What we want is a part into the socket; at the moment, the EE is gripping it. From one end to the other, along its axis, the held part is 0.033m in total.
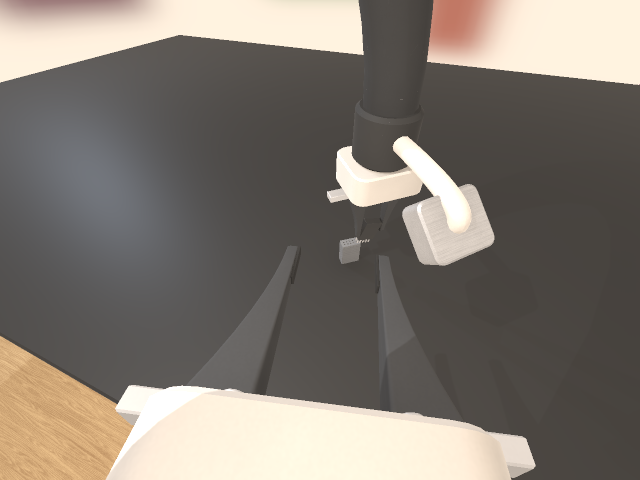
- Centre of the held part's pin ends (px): (361, 240)
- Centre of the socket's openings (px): (350, 242)
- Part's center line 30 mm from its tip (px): (372, 222)
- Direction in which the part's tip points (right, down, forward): [-0.27, 0.65, 0.71]
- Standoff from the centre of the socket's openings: 3.6 mm
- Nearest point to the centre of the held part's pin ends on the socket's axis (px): (350, 239)
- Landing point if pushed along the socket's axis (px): (361, 243)
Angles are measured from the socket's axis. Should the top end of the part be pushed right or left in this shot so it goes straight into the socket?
Left.
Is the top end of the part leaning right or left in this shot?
Right.
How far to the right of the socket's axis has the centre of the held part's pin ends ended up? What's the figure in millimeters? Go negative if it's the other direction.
12.7
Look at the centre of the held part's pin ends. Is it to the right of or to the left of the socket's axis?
Right
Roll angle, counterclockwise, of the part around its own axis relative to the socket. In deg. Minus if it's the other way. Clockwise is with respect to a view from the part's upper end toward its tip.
3
